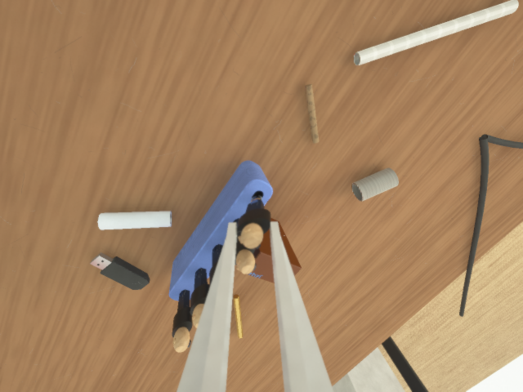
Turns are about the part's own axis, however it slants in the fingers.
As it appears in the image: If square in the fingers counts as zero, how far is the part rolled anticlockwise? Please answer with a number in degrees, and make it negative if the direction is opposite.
25
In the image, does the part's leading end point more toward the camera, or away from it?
Away
